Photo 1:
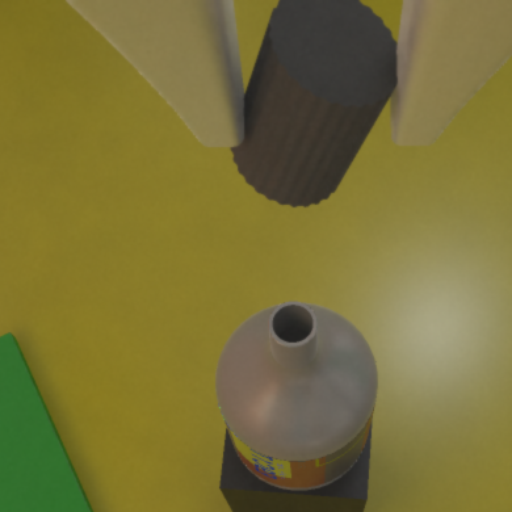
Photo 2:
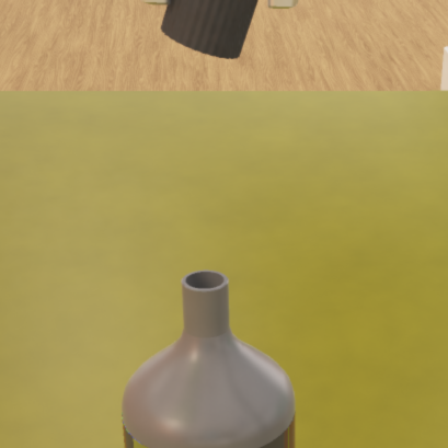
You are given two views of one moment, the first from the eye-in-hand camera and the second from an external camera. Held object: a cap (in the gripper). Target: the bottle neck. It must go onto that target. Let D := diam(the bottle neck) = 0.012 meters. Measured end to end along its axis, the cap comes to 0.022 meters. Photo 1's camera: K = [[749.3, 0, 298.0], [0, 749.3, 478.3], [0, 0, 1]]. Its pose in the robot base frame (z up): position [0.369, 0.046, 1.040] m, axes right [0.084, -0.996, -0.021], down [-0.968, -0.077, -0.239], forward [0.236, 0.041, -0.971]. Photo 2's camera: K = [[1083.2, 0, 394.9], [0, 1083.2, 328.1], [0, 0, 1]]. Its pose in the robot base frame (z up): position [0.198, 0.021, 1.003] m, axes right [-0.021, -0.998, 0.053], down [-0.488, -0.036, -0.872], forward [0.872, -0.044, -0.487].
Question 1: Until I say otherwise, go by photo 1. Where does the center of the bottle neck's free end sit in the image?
[292, 323]
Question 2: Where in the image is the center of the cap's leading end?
[287, 155]
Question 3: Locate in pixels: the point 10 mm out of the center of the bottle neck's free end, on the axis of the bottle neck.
[291, 304]
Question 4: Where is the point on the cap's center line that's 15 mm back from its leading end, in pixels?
[318, 86]
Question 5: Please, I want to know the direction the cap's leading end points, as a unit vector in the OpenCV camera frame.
[-0.31, 0.25, 0.92]
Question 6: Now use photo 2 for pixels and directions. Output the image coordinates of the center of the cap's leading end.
[200, 41]
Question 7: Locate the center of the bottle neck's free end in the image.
[204, 280]
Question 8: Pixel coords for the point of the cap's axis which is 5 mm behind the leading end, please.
[207, 21]
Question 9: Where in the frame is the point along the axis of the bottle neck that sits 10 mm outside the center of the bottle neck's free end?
[203, 244]
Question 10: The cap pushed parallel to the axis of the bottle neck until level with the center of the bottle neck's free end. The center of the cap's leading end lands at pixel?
[208, 280]
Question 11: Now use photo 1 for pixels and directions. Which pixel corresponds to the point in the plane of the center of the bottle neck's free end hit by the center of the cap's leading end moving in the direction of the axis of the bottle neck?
[296, 323]
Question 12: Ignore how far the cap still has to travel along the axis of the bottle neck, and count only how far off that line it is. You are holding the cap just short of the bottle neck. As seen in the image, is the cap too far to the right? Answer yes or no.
Yes
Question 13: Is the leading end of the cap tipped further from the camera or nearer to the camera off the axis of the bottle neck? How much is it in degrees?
0 deg
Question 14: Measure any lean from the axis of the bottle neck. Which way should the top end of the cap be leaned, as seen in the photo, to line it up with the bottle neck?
Left
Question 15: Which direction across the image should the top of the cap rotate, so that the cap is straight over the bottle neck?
Left
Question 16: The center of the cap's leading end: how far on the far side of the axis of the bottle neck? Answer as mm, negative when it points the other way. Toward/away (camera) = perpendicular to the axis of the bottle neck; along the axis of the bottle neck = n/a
-0.1
